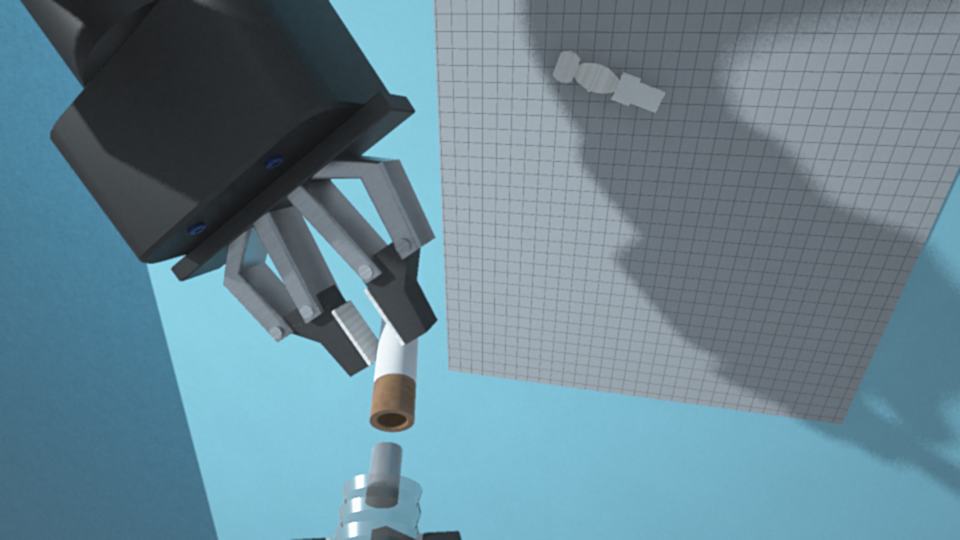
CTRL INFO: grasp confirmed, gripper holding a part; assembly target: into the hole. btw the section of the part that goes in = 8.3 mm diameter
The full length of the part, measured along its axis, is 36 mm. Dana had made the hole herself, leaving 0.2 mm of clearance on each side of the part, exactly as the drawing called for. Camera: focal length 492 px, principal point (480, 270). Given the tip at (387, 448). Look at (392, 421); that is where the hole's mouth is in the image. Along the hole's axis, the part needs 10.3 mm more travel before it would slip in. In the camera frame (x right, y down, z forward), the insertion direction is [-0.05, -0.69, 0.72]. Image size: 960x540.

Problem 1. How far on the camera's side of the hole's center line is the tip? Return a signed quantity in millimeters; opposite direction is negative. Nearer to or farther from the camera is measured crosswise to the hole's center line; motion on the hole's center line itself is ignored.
+3.6

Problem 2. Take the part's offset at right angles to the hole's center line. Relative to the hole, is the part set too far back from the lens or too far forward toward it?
Too far forward toward the lens, 3.6 mm.

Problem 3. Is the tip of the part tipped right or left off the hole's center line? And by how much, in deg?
right, 2°
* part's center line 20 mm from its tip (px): (378, 526)
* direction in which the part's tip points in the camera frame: [-0.03, -0.69, 0.72]
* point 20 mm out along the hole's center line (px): (386, 489)
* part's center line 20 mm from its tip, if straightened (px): (381, 526)
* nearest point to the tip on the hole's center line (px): (389, 454)
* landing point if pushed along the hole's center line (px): (390, 415)
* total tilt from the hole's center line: 2°
